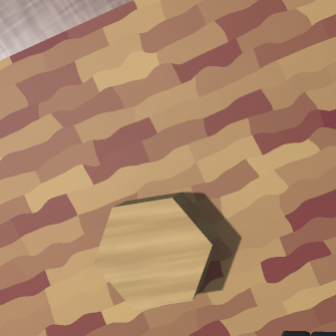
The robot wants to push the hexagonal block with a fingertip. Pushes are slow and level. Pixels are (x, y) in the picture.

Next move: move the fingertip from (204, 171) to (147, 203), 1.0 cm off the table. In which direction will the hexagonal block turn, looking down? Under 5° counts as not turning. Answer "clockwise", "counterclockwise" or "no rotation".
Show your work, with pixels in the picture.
In the picture, it goes mostly left.
The center of mass is at (158, 249).
The push's line passes above the center of mass.
Pushing left, above the center of mass, turns it counterclockwise.
Answer: counterclockwise
